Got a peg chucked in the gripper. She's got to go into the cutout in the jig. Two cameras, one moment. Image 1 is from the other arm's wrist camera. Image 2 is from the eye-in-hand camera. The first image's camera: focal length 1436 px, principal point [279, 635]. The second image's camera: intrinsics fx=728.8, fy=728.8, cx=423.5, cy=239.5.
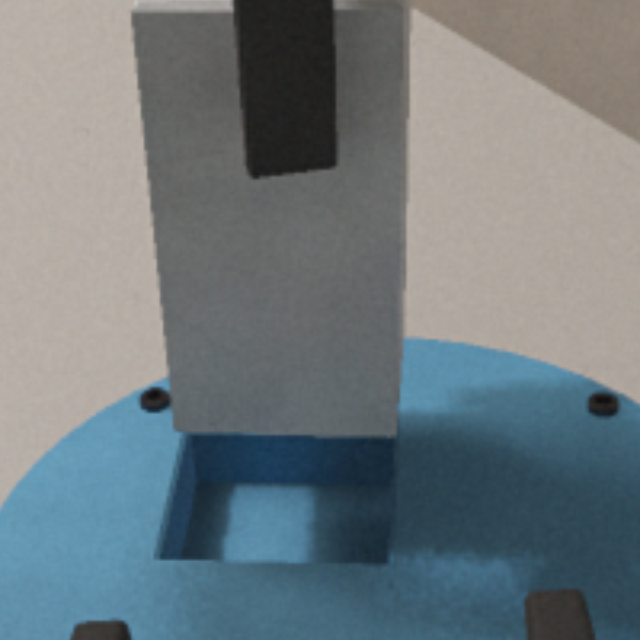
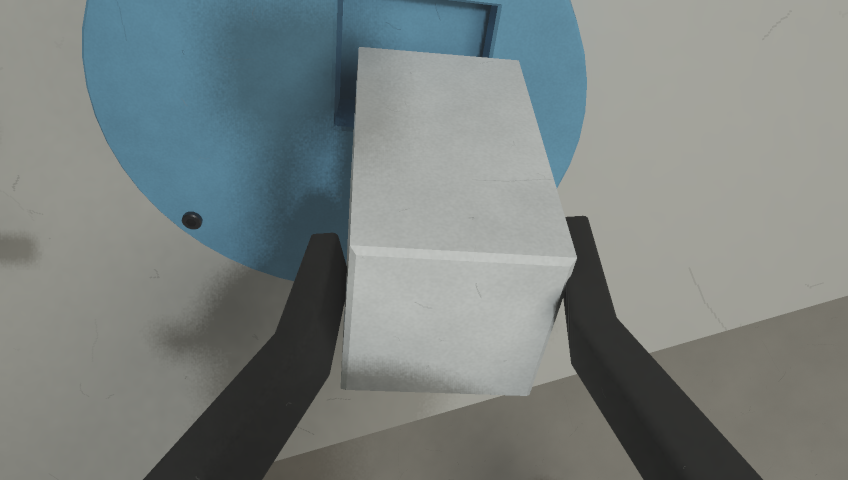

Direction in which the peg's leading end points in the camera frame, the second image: [-0.05, -0.66, 0.75]
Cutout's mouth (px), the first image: [282, 485]
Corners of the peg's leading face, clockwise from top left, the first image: [210, 330], [398, 332], [390, 437], [181, 433]
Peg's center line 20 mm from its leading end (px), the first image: [291, 287]
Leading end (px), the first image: [295, 380]

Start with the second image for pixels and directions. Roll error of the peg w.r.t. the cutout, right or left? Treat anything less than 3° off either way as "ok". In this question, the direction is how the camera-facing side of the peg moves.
ok

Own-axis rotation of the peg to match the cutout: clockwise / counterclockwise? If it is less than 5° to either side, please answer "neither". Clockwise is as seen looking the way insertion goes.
neither

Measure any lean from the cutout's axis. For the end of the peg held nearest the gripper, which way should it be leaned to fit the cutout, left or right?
left
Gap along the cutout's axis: 21.1 mm

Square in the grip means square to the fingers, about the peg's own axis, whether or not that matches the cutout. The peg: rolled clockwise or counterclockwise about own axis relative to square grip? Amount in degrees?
Clockwise, 15°

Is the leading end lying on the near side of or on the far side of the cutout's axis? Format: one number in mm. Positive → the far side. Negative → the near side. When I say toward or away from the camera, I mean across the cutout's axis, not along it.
3.3

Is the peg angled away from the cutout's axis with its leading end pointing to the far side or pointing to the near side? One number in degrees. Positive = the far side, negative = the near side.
0
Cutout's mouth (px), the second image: [410, 71]
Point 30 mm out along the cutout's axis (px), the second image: [406, 125]
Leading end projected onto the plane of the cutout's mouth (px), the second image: [431, 82]
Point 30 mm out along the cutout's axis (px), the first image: [274, 361]
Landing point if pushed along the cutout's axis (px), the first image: [299, 466]

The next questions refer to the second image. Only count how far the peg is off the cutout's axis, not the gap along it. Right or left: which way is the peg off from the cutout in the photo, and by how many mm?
Right, 6.3 mm

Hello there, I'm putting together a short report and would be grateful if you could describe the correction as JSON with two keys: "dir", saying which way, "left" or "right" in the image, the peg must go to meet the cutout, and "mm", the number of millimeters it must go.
{"dir": "left", "mm": 6.3}
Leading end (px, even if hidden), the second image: [429, 120]
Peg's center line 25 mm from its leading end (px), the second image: [434, 174]
